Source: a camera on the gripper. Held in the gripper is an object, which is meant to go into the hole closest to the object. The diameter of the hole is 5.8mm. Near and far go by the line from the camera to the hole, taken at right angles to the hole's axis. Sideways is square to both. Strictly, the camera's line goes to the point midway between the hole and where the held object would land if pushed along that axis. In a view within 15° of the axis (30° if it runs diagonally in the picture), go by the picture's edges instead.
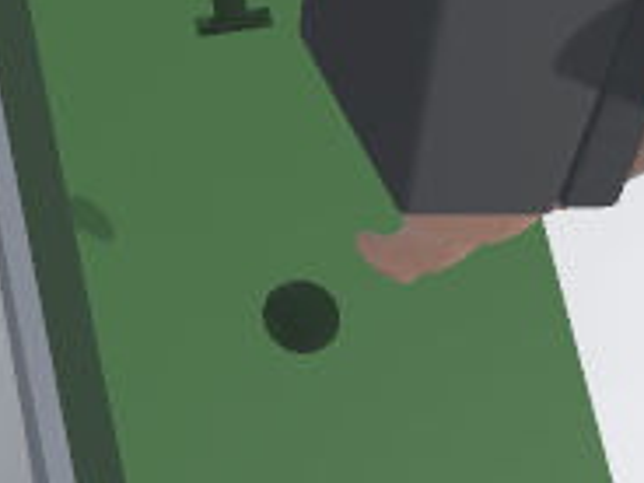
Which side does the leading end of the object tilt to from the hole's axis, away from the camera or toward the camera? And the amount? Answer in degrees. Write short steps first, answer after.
If it were straight, the object would be seen about 22° from end-on
It's seen about 16° from end-on
Its back end leans 22 - 16 = 6° toward the camera, so its leading end points away from the camera
=> Away, 6 degrees
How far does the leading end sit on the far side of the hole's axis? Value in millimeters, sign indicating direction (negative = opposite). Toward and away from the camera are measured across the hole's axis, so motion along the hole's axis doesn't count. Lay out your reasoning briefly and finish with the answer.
Leading end at (385, 257), hole at (301, 316)
Gap along the axis ≈ 15.2 mm
Pushed straight in, it lands at (316, 293)
Its miss has a component of 24.5 px away from the camera
Scale that way ≈ 12.75 px/mm
Offset = 24.5 / 12.75 = 1.9 mm
=> 1.9
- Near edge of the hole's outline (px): (268, 333)
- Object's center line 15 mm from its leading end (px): (450, 220)
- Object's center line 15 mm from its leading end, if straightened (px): (474, 210)
